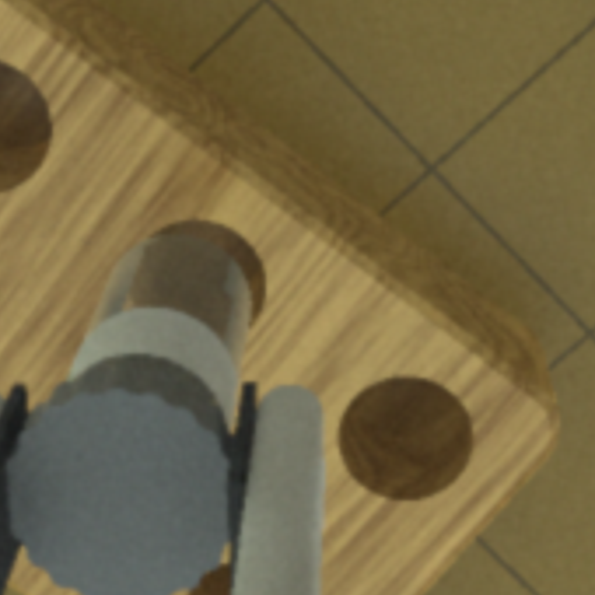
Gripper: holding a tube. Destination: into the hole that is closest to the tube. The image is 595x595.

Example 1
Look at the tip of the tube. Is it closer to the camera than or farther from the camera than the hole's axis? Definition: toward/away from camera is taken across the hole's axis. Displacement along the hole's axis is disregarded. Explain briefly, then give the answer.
Leading end at (178, 301), hole at (197, 285)
Gap along the axis ≈ 26.6 mm
Pushed straight in, it lands at (197, 235)
Its miss has a component of 48.1 px closer to the camera
Scale that way ≈ 7.16 px/mm
Offset = 48.1 / 7.16 = 6.7 mm
Answer: Closer
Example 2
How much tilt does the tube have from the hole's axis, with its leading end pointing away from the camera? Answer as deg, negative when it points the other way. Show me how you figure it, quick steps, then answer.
If it were straight, the tube would be seen about 20° from end-on
It's seen about 20° from end-on
Its tail end leans 20 - 20 = 0°
Answer: 0
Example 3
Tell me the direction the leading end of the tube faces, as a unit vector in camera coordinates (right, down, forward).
[0.08, -0.32, 0.94]
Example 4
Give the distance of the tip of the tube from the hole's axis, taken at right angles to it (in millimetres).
7.0
